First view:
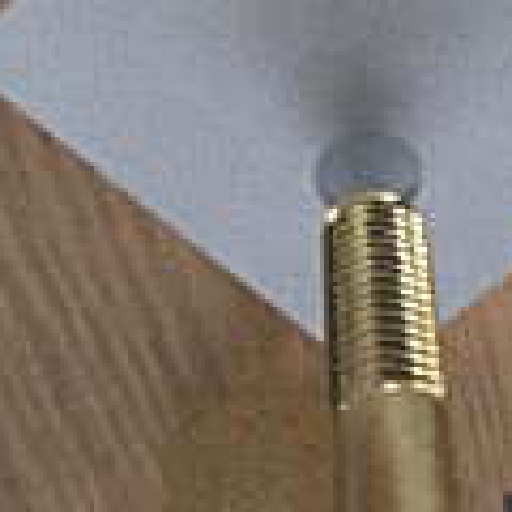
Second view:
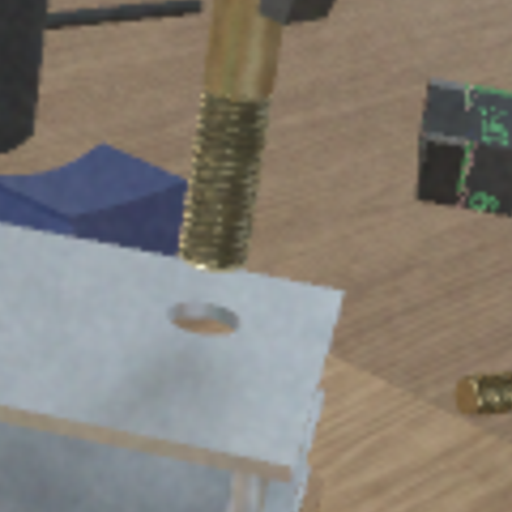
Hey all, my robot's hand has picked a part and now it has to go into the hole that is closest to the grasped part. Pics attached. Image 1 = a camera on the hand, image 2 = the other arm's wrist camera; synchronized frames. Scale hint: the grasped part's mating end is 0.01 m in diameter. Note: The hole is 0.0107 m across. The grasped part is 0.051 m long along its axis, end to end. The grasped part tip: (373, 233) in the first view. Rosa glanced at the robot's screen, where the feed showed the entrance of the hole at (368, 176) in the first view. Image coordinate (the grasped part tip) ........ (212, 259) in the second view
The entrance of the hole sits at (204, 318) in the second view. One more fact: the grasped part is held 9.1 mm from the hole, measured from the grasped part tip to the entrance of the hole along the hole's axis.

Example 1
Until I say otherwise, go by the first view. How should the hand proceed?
It's lined up and straight, so guide it straight in.
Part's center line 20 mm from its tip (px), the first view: (386, 383)
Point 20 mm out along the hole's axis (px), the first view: (380, 311)
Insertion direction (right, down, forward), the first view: [-0.01, -0.49, 0.87]
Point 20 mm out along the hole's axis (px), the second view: (224, 186)
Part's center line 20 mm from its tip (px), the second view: (232, 124)
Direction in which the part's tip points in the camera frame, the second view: [-0.08, 0.91, 0.41]
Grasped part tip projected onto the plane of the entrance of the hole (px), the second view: (203, 318)
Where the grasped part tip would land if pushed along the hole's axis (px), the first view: (368, 175)
